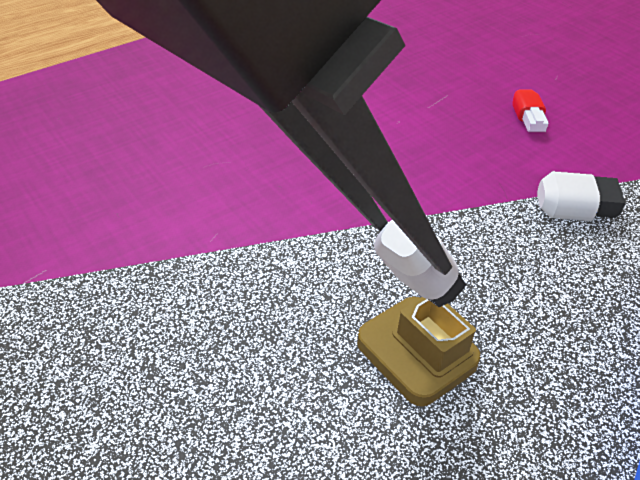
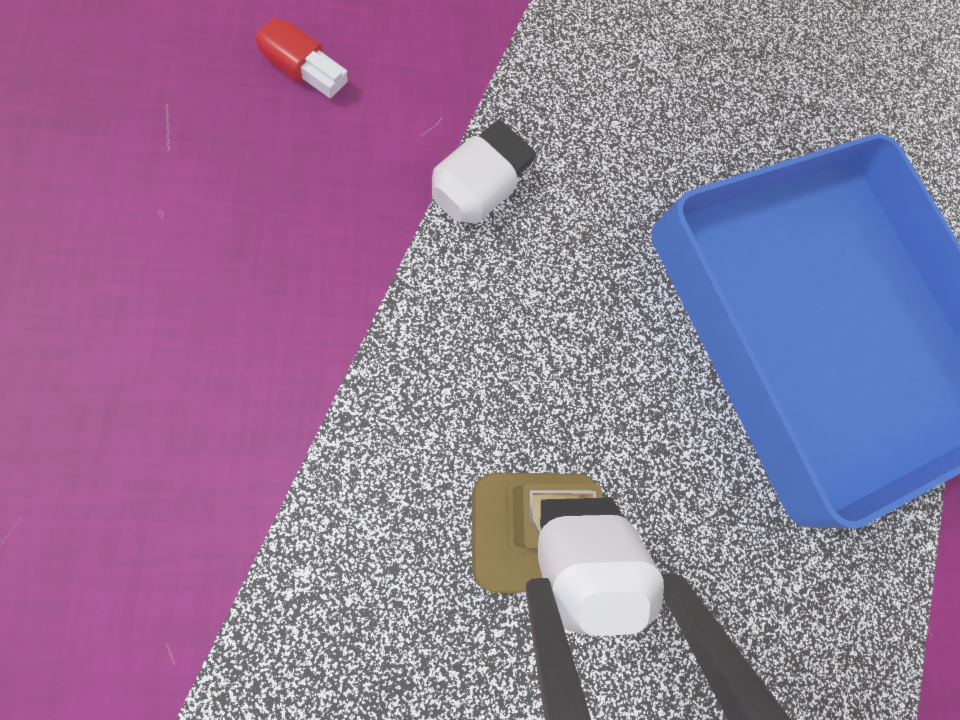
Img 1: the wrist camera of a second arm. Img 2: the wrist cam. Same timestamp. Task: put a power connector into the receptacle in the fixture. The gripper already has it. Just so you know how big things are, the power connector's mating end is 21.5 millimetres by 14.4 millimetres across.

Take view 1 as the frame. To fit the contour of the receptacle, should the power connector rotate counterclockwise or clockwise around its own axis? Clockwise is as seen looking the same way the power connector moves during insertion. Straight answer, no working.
clockwise
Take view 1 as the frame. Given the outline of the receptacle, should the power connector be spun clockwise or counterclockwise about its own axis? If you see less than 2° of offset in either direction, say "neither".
clockwise
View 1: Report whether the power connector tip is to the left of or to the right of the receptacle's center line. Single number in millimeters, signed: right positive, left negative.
-4
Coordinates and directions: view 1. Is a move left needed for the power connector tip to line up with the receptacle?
no
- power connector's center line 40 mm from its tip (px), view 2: (611, 606)
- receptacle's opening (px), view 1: (438, 320)
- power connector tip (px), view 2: (575, 519)
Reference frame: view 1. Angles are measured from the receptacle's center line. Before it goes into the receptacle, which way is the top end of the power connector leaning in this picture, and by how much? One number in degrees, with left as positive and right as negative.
22.5°
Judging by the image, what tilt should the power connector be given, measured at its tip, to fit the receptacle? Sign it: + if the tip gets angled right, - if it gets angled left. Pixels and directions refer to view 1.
-22.5°
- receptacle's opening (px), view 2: (564, 515)
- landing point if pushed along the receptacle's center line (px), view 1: (429, 316)
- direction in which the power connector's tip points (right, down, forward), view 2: [-0.06, -0.25, 0.97]
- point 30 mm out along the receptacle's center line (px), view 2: (597, 513)
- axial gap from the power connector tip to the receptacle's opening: 21 mm
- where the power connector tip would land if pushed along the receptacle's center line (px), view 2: (553, 520)
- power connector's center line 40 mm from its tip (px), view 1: (403, 241)
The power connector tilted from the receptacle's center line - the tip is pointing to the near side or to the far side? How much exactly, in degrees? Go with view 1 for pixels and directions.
far side, 21.7°
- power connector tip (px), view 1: (436, 285)
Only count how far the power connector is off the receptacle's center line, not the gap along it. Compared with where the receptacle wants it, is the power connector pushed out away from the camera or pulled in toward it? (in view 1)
Pushed out
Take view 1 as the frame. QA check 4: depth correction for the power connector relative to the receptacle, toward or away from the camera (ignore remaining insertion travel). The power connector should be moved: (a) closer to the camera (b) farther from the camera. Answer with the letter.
a
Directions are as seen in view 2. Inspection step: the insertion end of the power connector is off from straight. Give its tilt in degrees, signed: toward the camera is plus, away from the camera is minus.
-8.3°
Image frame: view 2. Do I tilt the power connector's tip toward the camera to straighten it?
Yes.
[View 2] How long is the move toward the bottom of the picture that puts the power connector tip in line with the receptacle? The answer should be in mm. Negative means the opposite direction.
-1
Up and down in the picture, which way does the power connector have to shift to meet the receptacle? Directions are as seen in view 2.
Up
